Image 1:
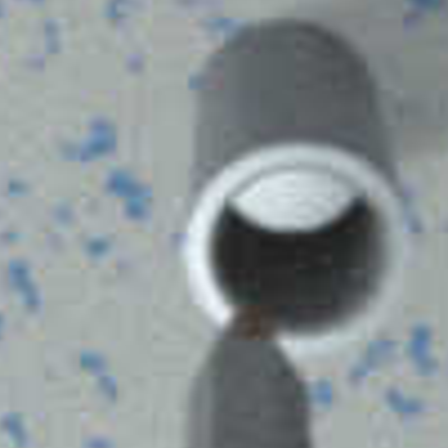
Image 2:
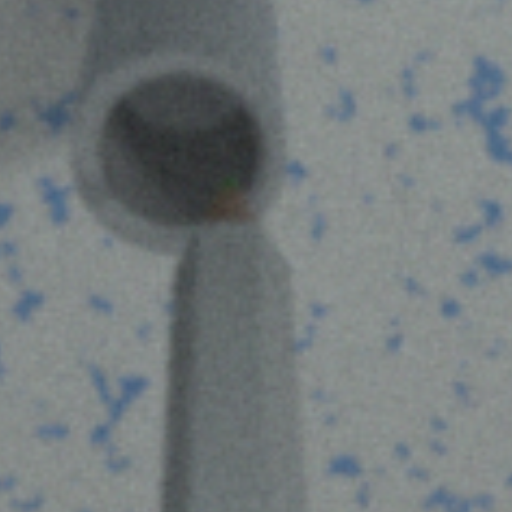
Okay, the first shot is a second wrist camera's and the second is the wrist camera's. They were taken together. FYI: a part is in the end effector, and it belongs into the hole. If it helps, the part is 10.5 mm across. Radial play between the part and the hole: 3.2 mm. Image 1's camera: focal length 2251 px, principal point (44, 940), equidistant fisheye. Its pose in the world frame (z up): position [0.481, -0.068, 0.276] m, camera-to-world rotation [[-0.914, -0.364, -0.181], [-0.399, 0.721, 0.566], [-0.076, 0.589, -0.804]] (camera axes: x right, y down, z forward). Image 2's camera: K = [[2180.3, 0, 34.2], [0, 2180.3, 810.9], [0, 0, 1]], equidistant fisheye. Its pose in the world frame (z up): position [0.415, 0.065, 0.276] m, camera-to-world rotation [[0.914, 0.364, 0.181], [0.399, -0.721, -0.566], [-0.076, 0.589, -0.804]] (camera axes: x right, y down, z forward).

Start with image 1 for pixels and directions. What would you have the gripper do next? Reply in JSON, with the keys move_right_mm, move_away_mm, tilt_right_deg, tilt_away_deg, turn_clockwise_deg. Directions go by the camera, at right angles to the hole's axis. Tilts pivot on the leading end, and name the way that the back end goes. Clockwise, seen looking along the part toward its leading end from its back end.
{"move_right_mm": 5.4, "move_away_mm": -0.8, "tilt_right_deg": 0, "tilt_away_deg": 0, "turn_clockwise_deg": 0}
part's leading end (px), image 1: (246, 299)
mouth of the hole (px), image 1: (299, 252)
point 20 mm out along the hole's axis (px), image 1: (305, 320)
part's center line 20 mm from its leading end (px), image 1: (247, 374)
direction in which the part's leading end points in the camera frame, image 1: [0.08, -0.59, 0.80]
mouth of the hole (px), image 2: (177, 155)
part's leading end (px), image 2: (230, 182)
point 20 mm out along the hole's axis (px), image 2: (174, 222)
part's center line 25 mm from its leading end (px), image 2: (231, 275)
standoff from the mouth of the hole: 11 mm
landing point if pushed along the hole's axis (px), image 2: (229, 146)
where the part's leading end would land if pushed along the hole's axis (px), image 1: (246, 261)

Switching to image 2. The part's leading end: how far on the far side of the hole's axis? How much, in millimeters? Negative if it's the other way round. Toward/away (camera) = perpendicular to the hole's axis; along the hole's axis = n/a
-1

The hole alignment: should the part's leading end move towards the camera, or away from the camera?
away
